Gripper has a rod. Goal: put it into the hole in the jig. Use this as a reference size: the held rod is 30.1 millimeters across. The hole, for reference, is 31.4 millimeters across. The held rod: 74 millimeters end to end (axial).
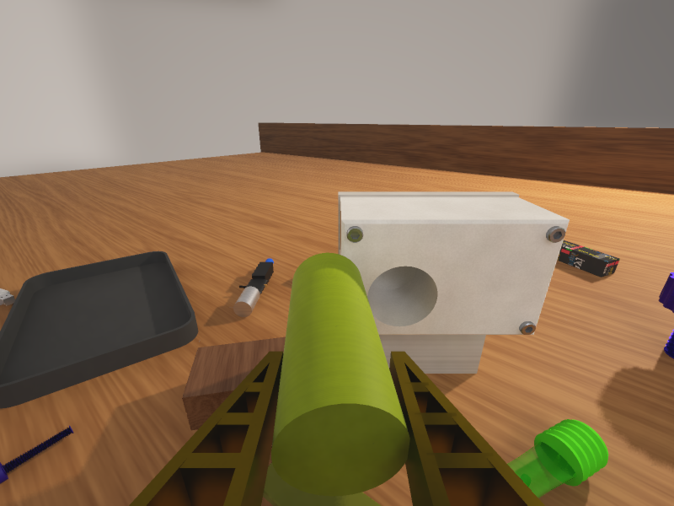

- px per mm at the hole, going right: 2.3

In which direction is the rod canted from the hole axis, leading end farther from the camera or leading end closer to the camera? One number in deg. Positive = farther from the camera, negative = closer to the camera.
-1

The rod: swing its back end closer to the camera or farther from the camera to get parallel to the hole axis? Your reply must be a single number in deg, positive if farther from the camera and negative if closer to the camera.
-1
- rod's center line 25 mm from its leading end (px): [330, 318]
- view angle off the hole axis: 34 degrees
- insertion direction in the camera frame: [0.00, -0.40, 0.92]
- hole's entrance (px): [402, 297]
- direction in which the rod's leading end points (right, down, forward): [-0.07, -0.40, 0.91]
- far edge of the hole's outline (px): [405, 326]
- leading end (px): [327, 284]

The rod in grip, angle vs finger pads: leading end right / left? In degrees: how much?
4 degrees left
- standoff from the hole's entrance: 1.2 mm

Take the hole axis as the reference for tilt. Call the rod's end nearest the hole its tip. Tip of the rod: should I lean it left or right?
Right.
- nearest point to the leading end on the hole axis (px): [402, 299]
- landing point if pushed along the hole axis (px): [327, 283]

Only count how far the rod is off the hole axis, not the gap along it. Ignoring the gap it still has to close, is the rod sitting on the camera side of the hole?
Yes

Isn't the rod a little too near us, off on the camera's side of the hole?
Yes
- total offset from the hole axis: 34.3 mm
